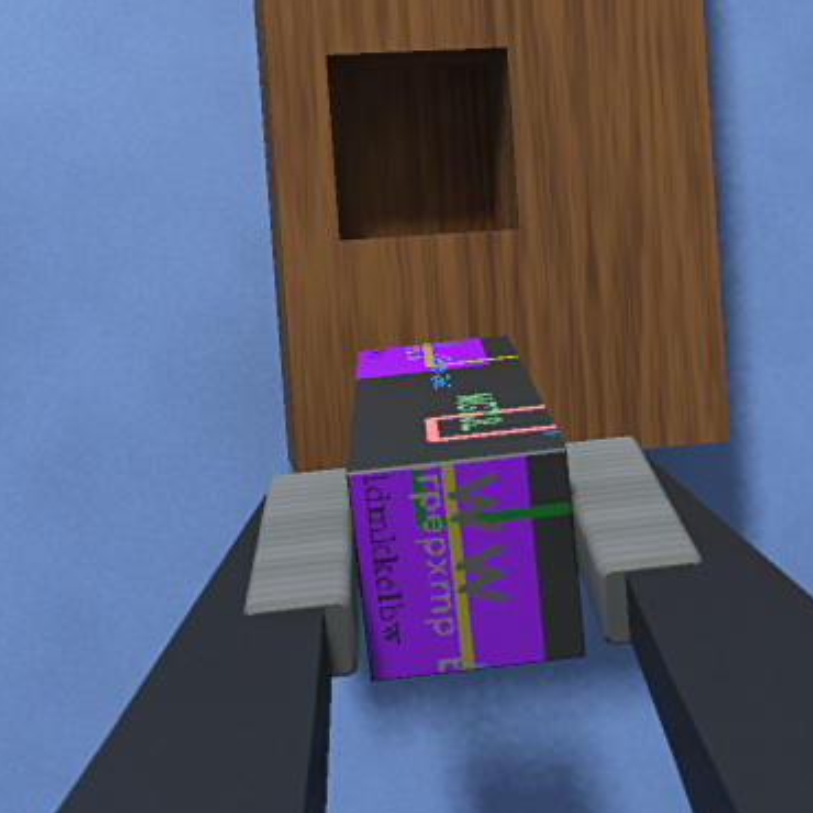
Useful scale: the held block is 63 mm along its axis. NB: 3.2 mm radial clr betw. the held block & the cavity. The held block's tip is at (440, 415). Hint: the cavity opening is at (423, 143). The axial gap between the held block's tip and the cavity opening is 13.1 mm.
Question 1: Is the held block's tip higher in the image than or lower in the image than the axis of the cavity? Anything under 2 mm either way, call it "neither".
lower
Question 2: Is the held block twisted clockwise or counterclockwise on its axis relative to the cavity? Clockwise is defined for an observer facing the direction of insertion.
counterclockwise
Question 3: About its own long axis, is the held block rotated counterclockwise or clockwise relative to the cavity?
counterclockwise
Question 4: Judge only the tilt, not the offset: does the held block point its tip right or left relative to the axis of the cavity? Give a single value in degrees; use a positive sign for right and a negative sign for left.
8
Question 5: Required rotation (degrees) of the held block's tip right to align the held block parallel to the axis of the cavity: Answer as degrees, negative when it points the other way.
-8
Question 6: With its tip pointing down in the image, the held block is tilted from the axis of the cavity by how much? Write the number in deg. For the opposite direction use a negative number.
-7
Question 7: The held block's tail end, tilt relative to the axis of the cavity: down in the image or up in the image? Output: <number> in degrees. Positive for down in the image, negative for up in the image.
7
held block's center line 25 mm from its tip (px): (449, 461)
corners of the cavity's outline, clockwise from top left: (325, 54), (507, 47), (519, 229), (339, 240)
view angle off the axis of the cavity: 11°
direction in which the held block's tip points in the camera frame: [-0.04, -0.16, 0.99]
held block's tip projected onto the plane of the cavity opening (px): (425, 407)
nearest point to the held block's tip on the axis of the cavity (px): (439, 133)
